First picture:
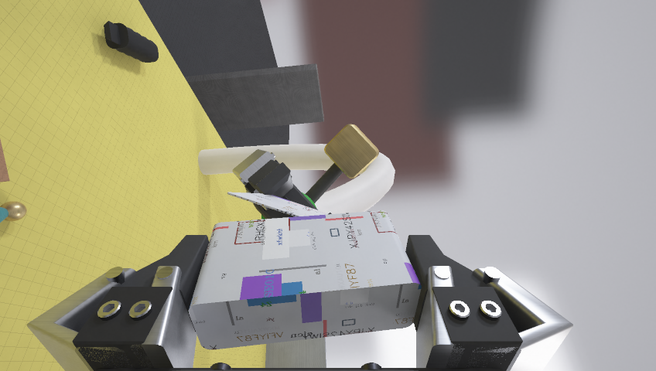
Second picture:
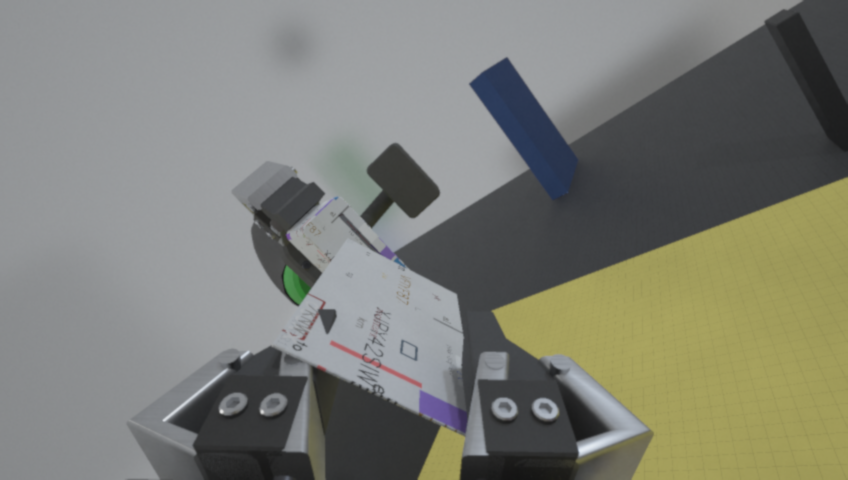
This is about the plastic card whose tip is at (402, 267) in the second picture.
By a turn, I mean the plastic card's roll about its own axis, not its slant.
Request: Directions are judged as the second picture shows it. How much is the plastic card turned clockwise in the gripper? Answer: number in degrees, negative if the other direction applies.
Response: 28
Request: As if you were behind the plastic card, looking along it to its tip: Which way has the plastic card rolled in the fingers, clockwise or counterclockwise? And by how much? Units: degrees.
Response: clockwise, 28°
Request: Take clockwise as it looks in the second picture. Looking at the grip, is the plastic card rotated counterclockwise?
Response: no
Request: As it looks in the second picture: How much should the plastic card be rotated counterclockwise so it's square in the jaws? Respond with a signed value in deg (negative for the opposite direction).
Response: 28
